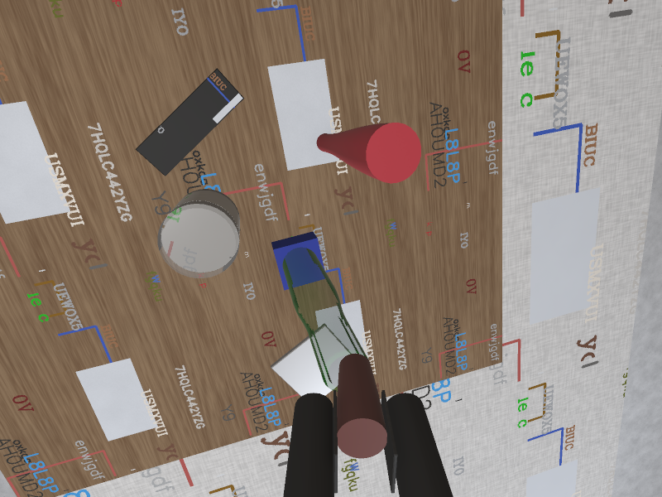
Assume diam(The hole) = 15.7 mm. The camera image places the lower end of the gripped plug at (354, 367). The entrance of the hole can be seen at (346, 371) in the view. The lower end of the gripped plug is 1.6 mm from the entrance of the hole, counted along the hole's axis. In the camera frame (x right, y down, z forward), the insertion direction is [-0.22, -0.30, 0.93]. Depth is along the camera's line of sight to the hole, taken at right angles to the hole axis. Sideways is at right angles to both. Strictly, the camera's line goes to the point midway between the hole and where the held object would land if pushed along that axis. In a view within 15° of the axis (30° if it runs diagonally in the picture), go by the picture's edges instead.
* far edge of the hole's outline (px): (353, 385)
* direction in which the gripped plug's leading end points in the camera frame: [0.00, -0.32, 0.95]
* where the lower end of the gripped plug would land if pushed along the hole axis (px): (353, 364)
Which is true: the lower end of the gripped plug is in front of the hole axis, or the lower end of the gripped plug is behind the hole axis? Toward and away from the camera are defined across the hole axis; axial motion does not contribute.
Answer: in front
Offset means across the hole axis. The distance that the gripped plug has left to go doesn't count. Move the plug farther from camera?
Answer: Yes
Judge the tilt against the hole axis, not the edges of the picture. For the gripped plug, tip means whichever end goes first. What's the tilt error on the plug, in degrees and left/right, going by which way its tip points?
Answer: 12° right
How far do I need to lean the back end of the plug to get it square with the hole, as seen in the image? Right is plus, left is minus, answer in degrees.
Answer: 12°
